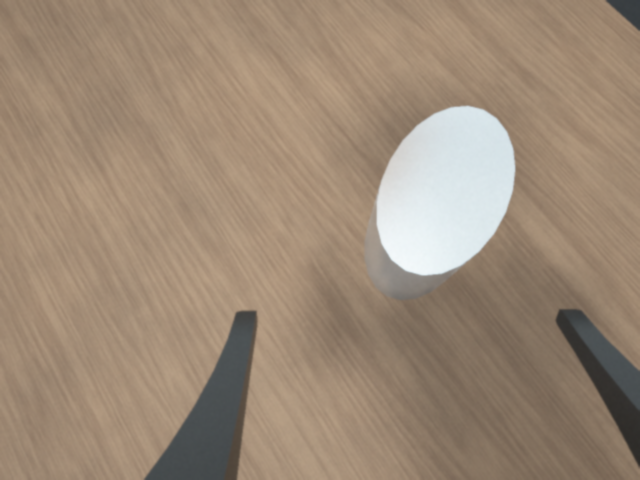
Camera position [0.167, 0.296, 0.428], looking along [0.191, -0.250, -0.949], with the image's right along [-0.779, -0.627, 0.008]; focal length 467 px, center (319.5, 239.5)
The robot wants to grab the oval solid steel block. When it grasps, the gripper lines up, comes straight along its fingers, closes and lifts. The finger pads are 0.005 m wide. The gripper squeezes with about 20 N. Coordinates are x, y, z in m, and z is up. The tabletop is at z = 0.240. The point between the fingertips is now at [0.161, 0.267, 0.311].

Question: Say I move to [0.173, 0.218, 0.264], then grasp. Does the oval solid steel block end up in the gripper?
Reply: Yes

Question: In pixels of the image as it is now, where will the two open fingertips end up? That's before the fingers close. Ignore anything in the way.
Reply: [335, 213] and [533, 212]
